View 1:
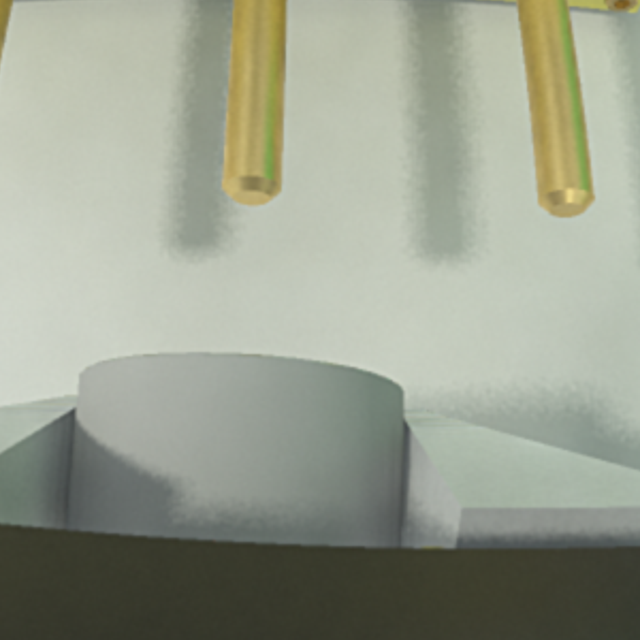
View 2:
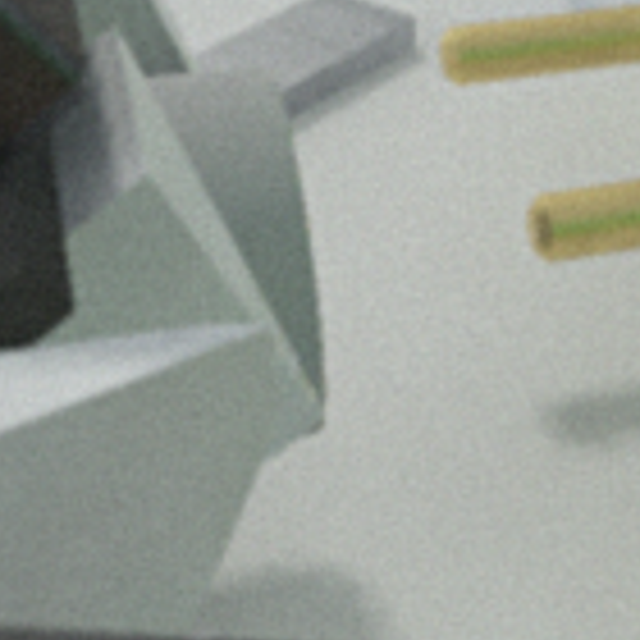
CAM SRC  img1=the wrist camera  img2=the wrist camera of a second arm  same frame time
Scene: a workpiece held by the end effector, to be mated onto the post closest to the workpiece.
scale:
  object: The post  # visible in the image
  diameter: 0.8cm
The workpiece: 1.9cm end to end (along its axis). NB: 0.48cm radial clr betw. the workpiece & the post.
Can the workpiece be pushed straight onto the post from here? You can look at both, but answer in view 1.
Yes. It's lined up and straight, so guide it straight on.
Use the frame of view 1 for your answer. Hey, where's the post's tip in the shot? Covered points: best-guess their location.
(251, 198)
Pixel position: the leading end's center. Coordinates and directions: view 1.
(241, 389)
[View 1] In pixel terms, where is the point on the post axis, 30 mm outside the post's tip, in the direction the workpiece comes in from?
(239, 422)
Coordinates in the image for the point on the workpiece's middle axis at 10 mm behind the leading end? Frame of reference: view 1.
(237, 470)
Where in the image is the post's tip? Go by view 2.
(531, 230)
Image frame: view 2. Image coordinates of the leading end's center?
(291, 248)
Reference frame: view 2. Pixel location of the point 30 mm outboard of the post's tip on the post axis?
(256, 273)
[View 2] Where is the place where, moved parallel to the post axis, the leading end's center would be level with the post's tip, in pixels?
(531, 211)
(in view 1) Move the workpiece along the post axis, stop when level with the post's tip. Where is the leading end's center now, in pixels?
(251, 190)
